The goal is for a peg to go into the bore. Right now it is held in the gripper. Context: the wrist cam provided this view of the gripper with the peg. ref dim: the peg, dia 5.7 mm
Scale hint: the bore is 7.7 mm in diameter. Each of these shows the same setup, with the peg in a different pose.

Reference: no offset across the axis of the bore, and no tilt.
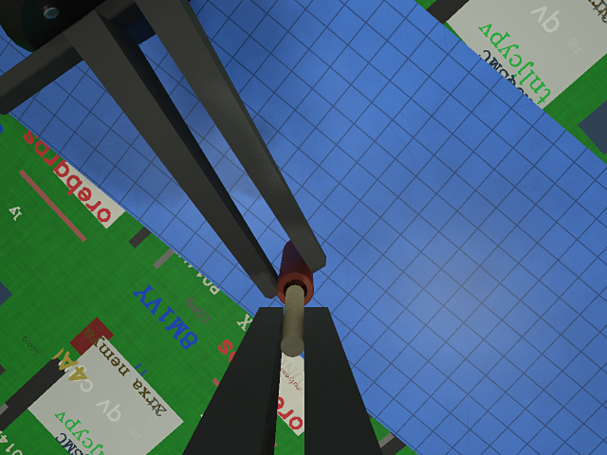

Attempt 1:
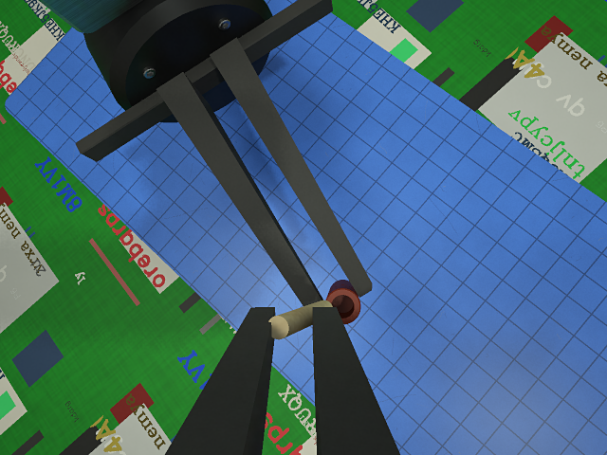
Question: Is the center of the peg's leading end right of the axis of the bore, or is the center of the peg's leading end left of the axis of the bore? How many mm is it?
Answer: 5.6 mm left
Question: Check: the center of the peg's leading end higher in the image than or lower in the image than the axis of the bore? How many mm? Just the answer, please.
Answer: 0.2 mm higher
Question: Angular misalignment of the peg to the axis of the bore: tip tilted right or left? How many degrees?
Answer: 16.2° right
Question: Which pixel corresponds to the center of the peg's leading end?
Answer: (324, 309)
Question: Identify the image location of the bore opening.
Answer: (342, 306)

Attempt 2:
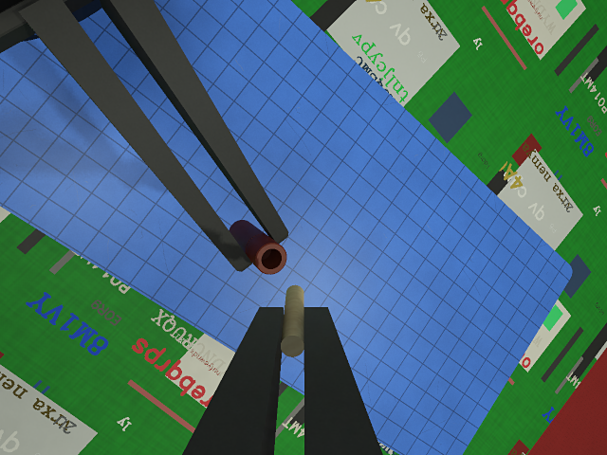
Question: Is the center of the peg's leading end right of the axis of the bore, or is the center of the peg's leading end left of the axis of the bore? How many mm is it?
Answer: 0.0 mm
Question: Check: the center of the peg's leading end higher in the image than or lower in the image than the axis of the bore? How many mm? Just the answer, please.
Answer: 4.7 mm lower
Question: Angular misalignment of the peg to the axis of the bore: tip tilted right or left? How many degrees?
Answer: 21.3° right
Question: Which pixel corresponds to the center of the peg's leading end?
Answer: (295, 293)
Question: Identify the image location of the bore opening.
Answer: (271, 259)

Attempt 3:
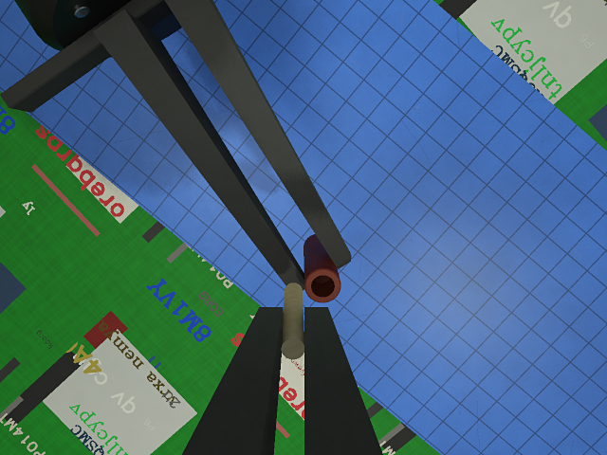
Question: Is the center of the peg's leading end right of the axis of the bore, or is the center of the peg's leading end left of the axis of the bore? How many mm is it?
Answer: 9.5 mm left
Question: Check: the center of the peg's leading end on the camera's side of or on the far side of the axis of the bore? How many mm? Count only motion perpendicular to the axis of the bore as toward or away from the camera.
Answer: 1.1 mm to the camera's side
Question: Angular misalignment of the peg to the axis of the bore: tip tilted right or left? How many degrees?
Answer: 0.6° left
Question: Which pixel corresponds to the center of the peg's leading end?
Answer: (293, 291)
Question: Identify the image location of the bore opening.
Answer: (322, 286)

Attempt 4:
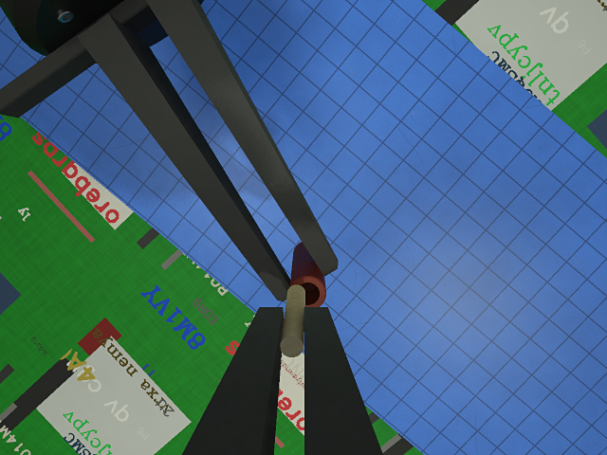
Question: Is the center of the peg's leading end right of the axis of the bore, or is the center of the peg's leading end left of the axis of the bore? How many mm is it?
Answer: 3.6 mm left
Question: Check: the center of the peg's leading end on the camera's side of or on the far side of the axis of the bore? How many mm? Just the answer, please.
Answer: 1.1 mm to the camera's side
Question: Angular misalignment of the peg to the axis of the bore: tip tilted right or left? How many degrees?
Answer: 0.6° right
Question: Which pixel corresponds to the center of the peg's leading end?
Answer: (296, 293)
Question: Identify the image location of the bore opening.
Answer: (307, 293)

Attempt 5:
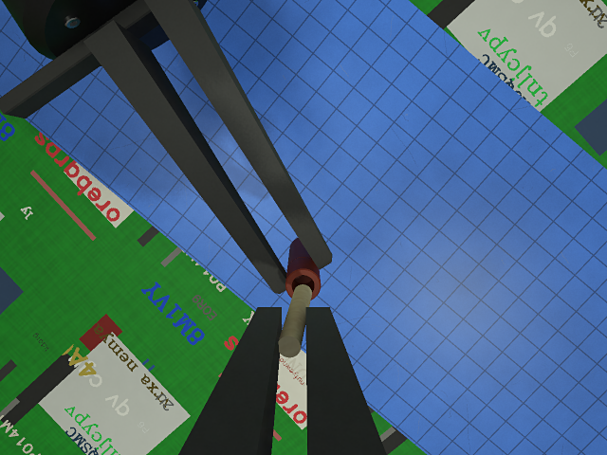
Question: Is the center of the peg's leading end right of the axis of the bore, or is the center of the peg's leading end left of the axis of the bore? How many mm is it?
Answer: 0.1 mm left
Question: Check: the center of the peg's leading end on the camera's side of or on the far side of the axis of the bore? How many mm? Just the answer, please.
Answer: 1.4 mm to the camera's side
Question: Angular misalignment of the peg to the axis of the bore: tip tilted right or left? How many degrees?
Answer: 5.4° right
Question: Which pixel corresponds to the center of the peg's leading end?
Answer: (302, 293)
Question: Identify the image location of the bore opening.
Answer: (303, 285)

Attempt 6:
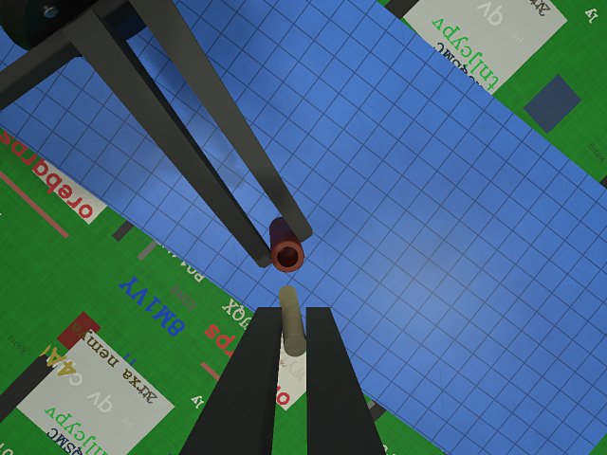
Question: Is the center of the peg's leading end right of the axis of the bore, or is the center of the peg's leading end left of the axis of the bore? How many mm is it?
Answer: 2.1 mm left
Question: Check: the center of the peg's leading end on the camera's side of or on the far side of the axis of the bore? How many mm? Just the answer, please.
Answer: 5.4 mm to the far side
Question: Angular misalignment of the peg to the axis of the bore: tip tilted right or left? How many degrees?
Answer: 0.0°
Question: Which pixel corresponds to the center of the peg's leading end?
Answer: (287, 293)
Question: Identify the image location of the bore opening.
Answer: (287, 257)

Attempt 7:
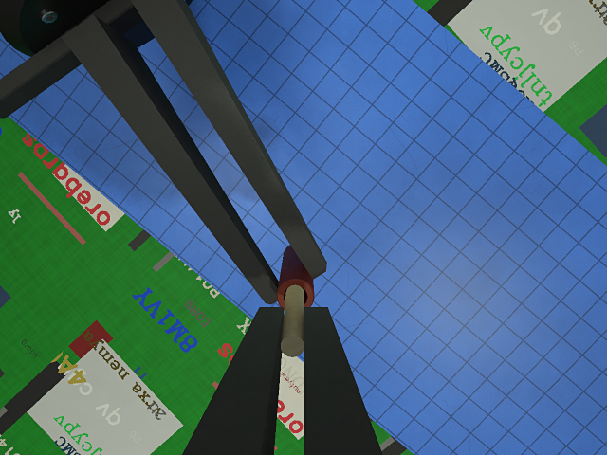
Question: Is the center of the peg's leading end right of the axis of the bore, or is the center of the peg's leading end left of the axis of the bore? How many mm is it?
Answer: 0.2 mm left
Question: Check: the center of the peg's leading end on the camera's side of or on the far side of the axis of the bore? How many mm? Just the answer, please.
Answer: 1.5 mm to the camera's side
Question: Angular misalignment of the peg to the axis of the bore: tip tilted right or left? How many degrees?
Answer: 0.0°
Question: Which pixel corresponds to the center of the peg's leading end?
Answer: (295, 293)
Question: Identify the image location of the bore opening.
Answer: (295, 297)
